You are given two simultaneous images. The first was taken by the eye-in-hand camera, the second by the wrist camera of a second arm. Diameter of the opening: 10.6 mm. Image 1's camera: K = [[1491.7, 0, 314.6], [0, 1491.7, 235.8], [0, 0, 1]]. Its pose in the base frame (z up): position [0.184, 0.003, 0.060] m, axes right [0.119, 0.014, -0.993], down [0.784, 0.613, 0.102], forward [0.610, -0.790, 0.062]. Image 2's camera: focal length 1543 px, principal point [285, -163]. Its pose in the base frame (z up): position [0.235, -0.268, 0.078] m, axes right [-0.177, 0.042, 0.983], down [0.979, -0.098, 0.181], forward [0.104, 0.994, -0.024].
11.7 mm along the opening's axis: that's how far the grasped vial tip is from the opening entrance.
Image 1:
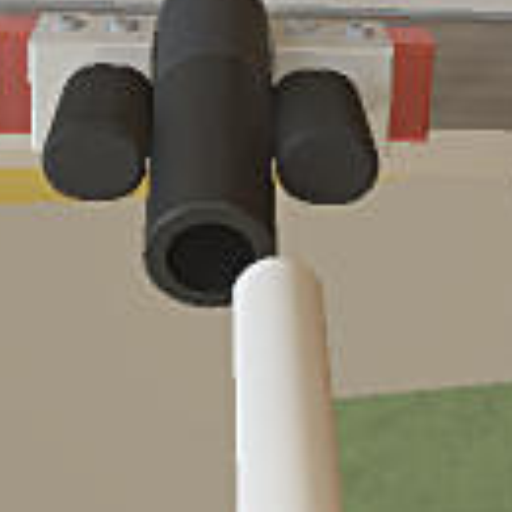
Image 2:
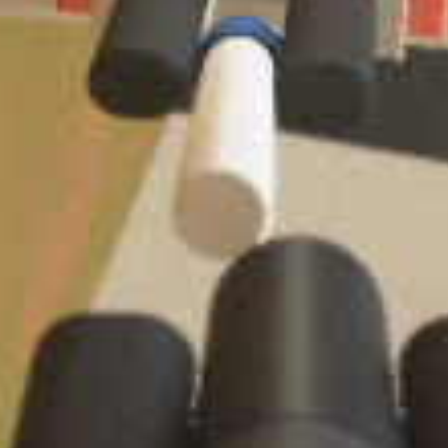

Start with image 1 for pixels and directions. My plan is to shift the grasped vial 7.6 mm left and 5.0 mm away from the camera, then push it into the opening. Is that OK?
Not yet. Swing the grasped vial's back end 2 degrees towards the camera, pivoting on its leading end. Then make that move, and slide it straight in.
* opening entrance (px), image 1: [210, 258]
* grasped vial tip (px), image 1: [277, 287]
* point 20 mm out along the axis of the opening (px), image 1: [208, 374]
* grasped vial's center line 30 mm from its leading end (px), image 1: [290, 498]
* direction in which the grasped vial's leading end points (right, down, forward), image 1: [-0.06, -0.64, 0.77]
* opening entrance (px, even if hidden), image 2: [297, 319]
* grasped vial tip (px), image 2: [221, 215]
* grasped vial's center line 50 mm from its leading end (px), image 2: [235, 94]
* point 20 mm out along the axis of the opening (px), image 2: [297, 238]
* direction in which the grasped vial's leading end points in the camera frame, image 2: [0.00, 0.07, -1.00]
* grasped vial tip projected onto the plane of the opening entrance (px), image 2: [214, 261]
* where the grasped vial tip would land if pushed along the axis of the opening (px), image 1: [275, 223]
